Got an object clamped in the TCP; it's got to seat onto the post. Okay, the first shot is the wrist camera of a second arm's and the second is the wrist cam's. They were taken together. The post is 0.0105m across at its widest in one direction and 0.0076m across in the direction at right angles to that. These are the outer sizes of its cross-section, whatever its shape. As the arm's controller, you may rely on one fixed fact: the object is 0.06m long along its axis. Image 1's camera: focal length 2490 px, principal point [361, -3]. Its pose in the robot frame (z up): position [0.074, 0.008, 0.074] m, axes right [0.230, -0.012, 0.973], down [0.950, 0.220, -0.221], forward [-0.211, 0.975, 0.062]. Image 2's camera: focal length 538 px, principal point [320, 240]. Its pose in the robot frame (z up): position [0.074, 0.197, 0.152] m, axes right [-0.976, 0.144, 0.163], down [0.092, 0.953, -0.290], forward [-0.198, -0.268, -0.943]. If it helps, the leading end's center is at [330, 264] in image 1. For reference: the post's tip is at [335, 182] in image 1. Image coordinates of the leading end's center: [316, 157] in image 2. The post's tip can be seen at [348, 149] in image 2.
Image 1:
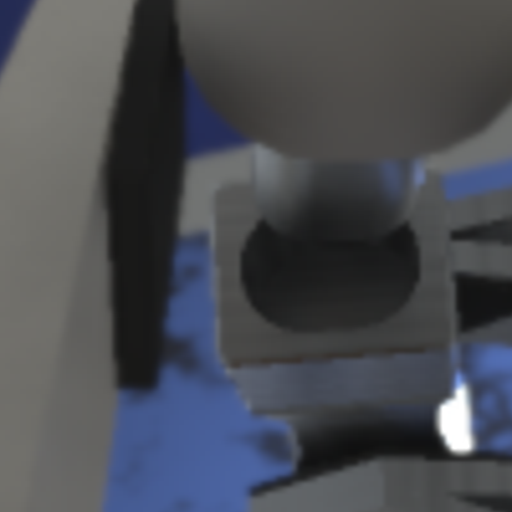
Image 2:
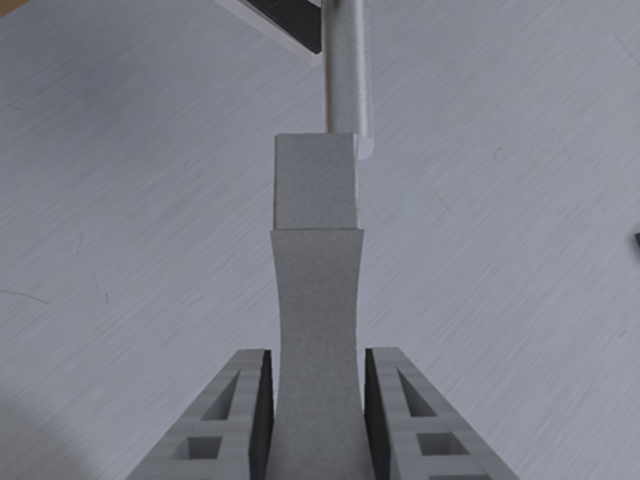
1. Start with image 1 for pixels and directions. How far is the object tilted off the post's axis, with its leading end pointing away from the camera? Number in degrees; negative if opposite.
-1.1

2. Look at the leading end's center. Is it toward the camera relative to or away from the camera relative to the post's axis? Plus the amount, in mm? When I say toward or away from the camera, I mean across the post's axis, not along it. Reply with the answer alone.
Toward, 5 mm

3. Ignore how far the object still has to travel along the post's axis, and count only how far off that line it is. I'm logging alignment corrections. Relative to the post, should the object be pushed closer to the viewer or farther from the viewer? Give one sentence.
It should be pushed farther from the viewer.
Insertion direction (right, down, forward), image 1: [0.05, -0.34, -0.94]
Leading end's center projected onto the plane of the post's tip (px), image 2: [316, 151]
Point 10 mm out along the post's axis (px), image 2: [350, 211]
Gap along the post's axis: 1 mm

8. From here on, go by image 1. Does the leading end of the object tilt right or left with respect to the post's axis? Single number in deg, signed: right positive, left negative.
-6.6

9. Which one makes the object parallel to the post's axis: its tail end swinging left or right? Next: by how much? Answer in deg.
Left, 6.6°
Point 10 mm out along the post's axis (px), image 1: [329, 223]

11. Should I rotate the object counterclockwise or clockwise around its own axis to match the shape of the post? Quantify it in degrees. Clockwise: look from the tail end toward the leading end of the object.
Counterclockwise, 1.1°
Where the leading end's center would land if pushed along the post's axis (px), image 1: [330, 260]
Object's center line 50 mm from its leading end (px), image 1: [379, 412]
